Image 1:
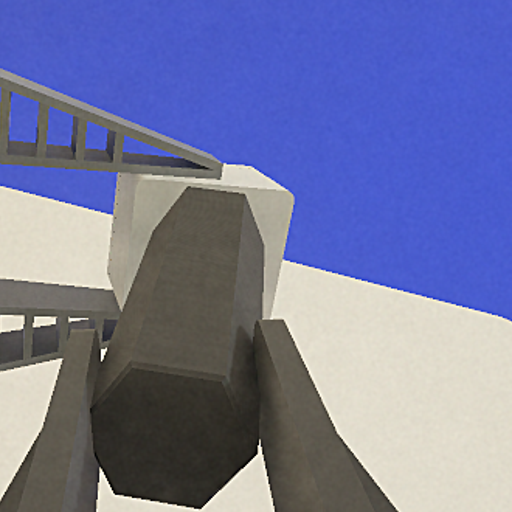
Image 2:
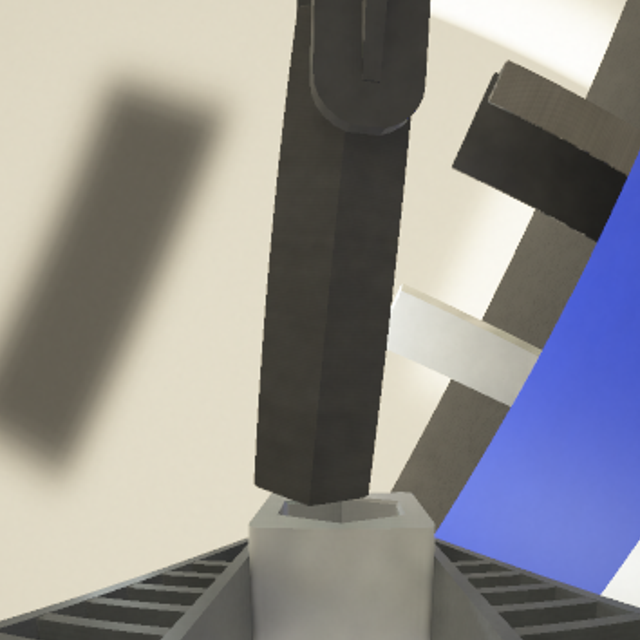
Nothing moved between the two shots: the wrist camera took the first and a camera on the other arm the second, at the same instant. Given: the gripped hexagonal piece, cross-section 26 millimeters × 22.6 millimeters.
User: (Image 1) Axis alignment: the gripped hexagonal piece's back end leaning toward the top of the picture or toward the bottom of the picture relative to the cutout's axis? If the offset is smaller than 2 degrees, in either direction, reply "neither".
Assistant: down
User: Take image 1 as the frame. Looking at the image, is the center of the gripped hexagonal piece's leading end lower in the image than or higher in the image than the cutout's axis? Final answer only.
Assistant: higher
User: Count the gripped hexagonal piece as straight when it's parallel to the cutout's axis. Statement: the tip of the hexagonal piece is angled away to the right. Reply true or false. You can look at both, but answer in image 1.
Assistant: true
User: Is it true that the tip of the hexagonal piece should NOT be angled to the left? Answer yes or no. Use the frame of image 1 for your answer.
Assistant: no
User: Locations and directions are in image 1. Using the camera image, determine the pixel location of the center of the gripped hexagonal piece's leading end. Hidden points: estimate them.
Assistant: (208, 237)
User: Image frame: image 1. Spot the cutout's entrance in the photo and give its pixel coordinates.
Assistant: (205, 257)
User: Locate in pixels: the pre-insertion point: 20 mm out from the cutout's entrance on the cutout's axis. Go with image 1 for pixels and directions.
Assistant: (224, 280)
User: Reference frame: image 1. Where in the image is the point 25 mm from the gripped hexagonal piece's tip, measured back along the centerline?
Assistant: (200, 274)
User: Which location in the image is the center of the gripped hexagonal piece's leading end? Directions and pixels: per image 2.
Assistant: (312, 480)
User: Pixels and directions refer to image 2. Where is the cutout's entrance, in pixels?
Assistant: (341, 507)
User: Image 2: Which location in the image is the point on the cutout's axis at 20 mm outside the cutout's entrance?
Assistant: (341, 413)
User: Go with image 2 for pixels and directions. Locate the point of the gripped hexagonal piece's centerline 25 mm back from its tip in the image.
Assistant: (323, 361)
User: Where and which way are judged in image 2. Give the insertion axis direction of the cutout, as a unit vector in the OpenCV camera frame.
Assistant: [0.00, 1.00, -0.02]
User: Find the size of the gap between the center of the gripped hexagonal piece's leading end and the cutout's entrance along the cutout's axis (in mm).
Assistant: 6
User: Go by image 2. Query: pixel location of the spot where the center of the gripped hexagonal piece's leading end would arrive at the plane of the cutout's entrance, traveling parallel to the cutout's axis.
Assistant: (312, 509)
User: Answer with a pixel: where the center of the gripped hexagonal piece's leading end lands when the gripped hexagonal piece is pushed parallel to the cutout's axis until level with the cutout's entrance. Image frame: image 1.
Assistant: (203, 231)
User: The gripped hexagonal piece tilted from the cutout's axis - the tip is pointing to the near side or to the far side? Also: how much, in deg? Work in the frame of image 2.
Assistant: 15 degrees to the far side
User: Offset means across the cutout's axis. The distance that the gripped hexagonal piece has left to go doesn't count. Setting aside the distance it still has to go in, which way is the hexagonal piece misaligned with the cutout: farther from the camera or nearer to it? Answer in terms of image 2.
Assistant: Nearer
